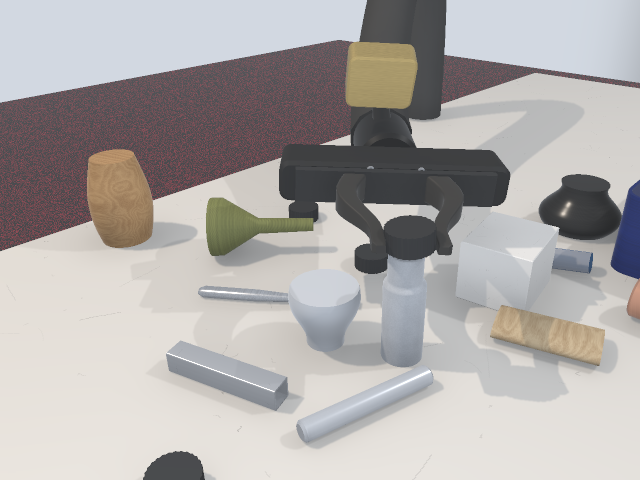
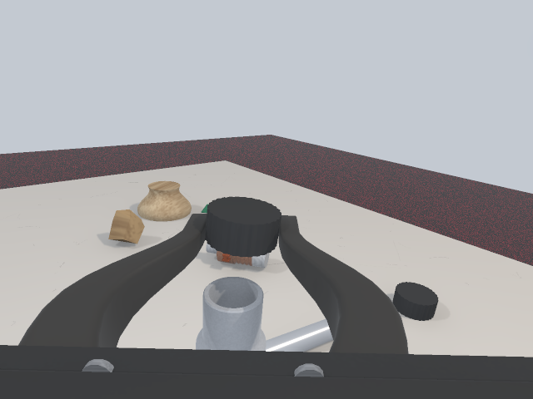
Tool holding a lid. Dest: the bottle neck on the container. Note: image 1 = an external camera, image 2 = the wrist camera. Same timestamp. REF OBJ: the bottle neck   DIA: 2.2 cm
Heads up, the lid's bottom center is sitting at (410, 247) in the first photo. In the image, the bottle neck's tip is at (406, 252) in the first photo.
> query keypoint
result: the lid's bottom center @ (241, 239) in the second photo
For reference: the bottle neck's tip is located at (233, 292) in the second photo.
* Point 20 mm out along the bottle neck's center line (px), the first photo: (408, 222)
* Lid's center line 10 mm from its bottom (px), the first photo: (409, 231)
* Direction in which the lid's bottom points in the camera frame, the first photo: [0.08, 0.88, 0.47]
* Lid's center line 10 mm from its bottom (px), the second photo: (244, 216)
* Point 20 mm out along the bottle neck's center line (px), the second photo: (235, 243)
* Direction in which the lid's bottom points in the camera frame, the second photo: [-0.13, 0.94, 0.33]
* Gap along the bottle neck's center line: 0.0133 m
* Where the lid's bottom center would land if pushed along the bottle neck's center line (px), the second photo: (239, 268)
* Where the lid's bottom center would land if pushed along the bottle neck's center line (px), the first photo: (408, 267)

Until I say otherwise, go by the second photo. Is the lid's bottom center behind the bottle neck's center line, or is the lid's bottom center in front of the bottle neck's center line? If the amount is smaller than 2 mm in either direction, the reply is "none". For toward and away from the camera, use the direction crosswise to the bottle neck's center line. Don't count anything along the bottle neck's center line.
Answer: Behind

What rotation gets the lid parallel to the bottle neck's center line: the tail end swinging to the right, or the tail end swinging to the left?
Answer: Left

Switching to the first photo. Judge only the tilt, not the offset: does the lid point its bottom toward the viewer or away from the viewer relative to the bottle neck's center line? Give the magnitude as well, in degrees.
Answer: 1° away
